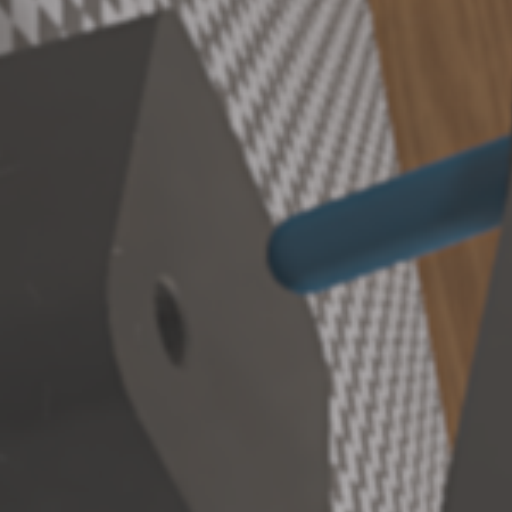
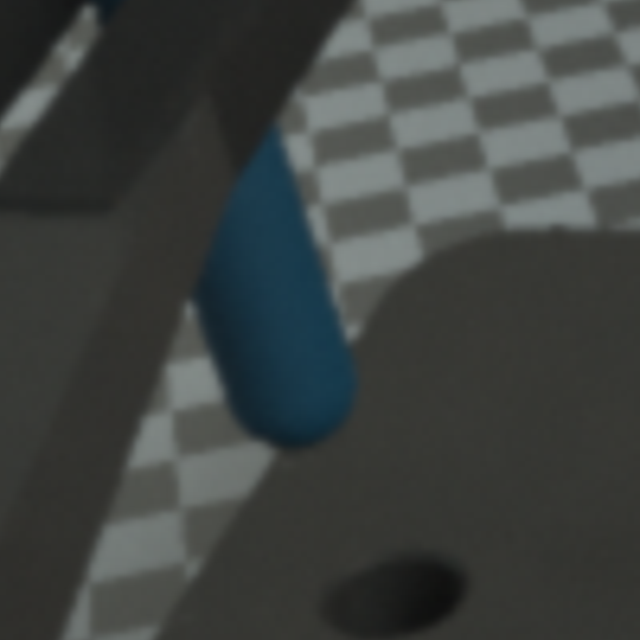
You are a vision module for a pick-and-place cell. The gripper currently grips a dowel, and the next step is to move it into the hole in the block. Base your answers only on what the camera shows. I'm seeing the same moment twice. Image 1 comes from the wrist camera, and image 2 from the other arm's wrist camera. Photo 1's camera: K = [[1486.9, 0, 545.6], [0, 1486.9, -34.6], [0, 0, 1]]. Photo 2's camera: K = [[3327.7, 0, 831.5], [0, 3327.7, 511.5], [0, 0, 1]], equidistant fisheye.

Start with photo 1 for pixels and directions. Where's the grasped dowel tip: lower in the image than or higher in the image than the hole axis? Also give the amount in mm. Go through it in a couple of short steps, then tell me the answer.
Leading end at [270, 266], hole at [173, 322]
Gap along the axis ≈ 11.6 mm
Pushed straight in, it lands at [160, 296]
Its miss has a component of 28.5 px toward the top of the picture
Scale that way ≈ 9.9 px/mm
Offset = 28.5 / 9.9 = 2.9 mm
Final answer: 2.9 mm higher
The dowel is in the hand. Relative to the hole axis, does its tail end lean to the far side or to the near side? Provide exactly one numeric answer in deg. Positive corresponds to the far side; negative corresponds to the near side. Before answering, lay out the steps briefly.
If it were straight, the dowel would be seen about 76° from end-on
It's seen about 73° from end-on
Its tail end leans 76 - 73 = 3° to the near side, so its leading end points to the far side
Final answer: -3
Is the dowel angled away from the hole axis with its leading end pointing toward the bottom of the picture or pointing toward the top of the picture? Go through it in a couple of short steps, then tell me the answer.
Leading end at [270, 266]
20 mm back along its center line: [453, 199]
If it were straight, that would be at [459, 214]
The difference has a component of 16.5 px toward the top of the picture
At about 9.98 px/mm, that's 16.5 / 9.98 = 1.7 mm
Its tail end leans asin(1.7 / 20) = 5° that way, so its leading end points toward the bottom of the picture
Final answer: Down
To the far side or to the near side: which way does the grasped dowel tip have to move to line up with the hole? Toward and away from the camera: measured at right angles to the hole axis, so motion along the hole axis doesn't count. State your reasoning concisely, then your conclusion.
Photo 1: leading end at [270, 266], hole at [173, 322]
Photo 2: leading end at [308, 438], hole at [394, 593]
Let g be the gap along the axis, d the offset away from photo 1's camera, and s the offset downward in photo 1
s ≈ -2.9 mm
In photo 1 it looks 10.4 mm out along the axis: 0.95 g + 0.3 d = 10.4
In photo 2 it looks -3.1 mm across the axis (right is positive): 0.92 d + 0.4 s = -3.1
Solving: g = 11.6 mm, d = -2.1 mm
Final answer: Far side
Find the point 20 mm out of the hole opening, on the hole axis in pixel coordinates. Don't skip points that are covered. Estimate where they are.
[360, 271]
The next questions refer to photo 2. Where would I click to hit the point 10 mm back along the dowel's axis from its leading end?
[263, 301]
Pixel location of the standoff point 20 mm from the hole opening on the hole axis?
[334, 327]
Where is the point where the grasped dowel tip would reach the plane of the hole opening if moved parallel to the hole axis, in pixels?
[344, 588]
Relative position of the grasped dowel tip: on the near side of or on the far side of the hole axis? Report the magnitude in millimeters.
1.8 mm to the far side
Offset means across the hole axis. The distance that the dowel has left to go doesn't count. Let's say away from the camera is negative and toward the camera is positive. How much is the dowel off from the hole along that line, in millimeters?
-1.8 mm
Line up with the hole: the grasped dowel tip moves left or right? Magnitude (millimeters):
3.1 mm right
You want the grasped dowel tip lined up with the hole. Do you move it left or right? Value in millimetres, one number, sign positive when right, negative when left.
3.1
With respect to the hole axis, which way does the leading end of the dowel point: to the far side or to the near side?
Near side
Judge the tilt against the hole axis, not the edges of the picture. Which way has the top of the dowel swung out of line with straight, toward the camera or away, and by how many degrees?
Away from the camera, 3°
